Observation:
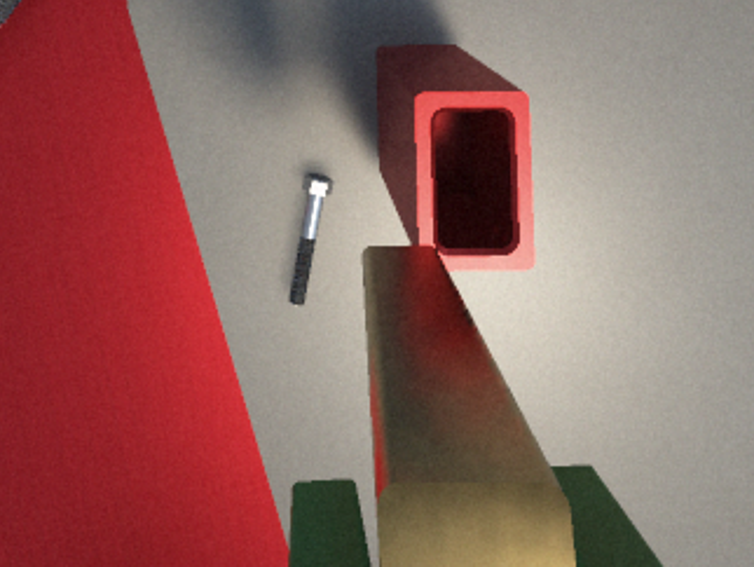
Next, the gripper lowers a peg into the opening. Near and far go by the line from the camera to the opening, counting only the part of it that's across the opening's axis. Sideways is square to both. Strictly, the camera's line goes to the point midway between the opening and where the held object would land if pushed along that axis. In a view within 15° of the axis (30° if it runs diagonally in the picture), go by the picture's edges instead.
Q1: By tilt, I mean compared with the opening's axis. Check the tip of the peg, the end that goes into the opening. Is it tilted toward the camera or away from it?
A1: Away from it

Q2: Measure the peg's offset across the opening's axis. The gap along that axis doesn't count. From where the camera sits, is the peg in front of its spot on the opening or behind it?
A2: behind

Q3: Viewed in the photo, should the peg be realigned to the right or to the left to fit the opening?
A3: Right
